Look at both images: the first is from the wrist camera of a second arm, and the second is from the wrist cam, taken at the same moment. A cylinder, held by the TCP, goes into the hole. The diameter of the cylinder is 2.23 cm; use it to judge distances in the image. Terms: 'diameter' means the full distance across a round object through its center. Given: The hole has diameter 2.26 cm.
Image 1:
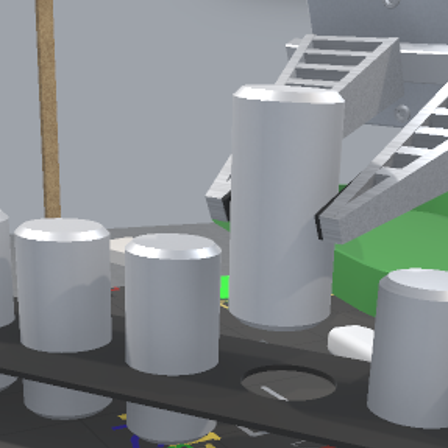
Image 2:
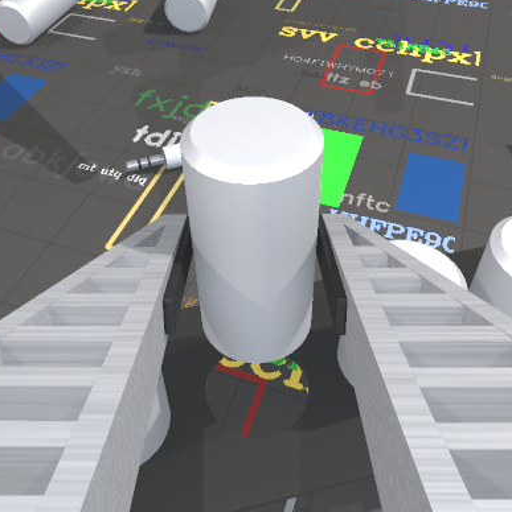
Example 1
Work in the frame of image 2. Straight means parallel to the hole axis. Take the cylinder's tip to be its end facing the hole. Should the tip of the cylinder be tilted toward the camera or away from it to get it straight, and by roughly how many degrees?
Away from the camera, 2°
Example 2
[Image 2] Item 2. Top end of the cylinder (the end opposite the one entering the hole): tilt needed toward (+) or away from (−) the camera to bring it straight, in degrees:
2°
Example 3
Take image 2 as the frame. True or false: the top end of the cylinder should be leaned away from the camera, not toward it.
False
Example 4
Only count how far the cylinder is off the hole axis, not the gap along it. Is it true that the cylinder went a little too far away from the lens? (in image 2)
Yes
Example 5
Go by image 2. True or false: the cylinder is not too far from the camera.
False
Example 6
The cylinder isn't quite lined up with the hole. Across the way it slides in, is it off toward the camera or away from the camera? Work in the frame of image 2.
away
